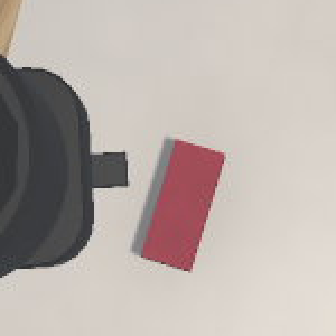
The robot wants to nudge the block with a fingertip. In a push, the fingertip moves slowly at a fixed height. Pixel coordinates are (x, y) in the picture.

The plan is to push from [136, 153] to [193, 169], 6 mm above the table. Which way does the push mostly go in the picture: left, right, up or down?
right

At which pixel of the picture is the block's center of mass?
[183, 206]

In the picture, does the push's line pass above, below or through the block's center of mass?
Above it

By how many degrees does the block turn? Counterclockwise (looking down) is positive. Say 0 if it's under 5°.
-37
